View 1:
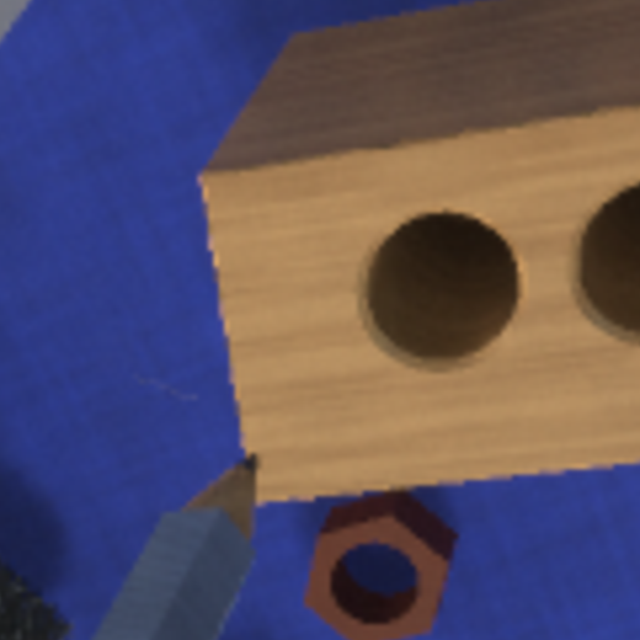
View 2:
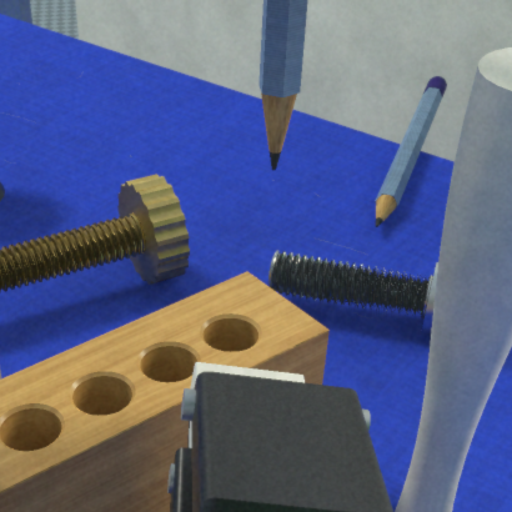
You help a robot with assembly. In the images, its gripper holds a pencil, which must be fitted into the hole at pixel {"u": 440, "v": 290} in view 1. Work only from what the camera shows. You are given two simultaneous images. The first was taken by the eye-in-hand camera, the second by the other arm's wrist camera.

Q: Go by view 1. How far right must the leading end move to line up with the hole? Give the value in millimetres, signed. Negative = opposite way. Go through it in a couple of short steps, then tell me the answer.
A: Leading end at (252, 458), hole at (440, 290)
Gap along the axis ≈ 46.4 mm
Pushed straight in, it lands at (348, 270)
Its miss has a component of 92.4 px left
Scale that way ≈ 9.92 px/mm
Offset = 92.4 / 9.92 = 9.3 mm
Answer: 9.3

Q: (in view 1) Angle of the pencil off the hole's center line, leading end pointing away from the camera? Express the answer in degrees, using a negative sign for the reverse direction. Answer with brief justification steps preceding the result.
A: Leading end at (252, 458)
30 mm back along its center line: (167, 617)
If it were straight, that would be at (175, 608)
The difference has a component of 11.7 px away from the camera
At about 11.01 px/mm, that's 11.7 / 11.01 = 1.1 mm
Its tail end leans asin(1.1 / 30) = 2° that way, so its leading end points toward the camera
Answer: -2
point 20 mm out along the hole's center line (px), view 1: (407, 367)
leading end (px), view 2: (273, 169)
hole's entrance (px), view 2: (231, 332)
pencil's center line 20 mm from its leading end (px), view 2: (279, 84)
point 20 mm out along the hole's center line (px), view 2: (232, 270)
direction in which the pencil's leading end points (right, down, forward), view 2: [0.00, 0.73, 0.68]
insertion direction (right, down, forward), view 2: [0.01, 0.71, 0.71]
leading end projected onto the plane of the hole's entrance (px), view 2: (263, 326)
